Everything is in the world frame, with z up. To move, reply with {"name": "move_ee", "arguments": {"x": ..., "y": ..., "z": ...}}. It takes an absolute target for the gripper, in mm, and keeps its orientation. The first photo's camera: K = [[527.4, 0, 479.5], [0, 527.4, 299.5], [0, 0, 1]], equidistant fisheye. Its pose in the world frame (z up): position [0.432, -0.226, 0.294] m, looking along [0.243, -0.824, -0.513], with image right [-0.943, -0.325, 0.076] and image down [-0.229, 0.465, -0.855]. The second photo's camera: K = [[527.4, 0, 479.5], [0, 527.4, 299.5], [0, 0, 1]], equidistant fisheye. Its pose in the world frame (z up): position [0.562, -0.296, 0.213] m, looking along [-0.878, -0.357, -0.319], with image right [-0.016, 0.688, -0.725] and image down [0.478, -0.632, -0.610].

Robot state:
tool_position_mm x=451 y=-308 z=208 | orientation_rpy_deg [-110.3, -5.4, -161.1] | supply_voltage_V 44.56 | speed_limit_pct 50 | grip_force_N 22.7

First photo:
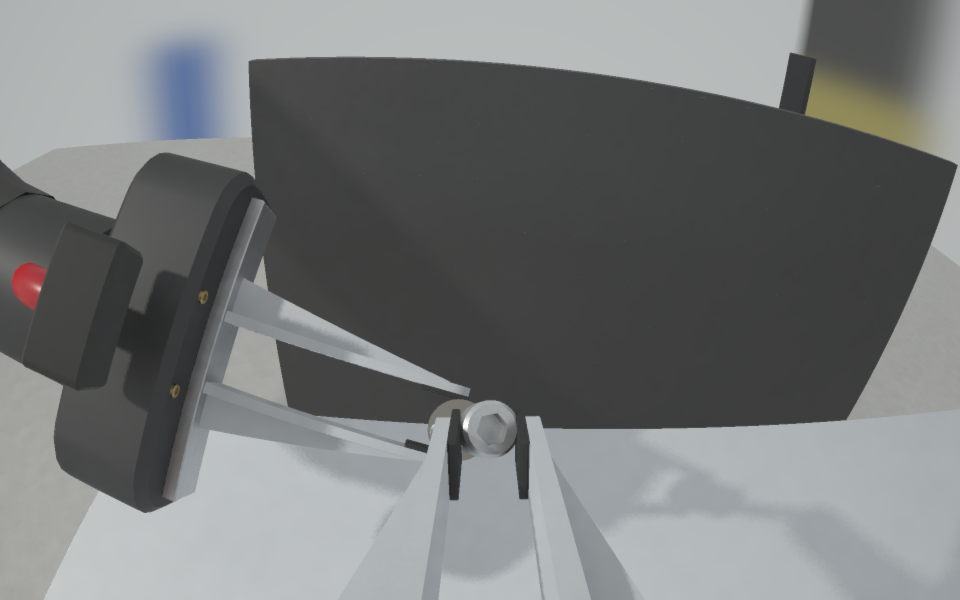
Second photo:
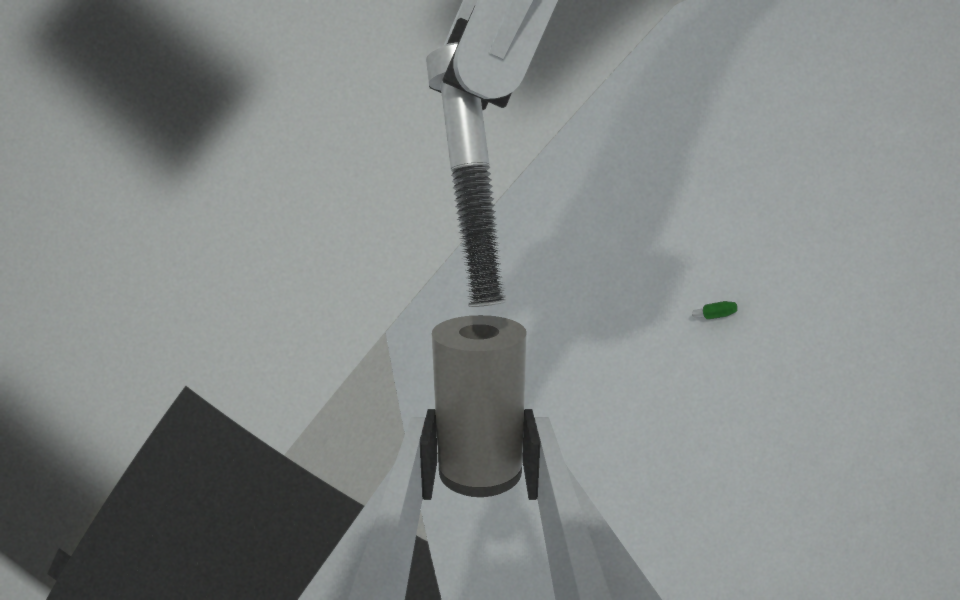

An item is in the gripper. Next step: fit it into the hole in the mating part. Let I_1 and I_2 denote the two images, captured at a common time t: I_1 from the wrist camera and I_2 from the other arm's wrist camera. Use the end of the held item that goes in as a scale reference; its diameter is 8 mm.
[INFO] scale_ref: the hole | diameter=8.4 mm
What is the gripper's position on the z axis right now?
208 mm
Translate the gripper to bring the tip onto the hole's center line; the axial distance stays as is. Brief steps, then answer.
Now at x=451 y=-308 z=208
Move by x=-4 y=-2 z=1
x: 451 - 4 = 447
y: -308 - 2 = -310
z: 208 + 1 = 209
Answer: {"name": "move_ee", "arguments": {"x": 447, "y": -310, "z": 209}}
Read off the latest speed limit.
50%
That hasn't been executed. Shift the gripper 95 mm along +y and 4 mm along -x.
{"name": "move_ee", "arguments": {"x": 447, "y": -213, "z": 208}}
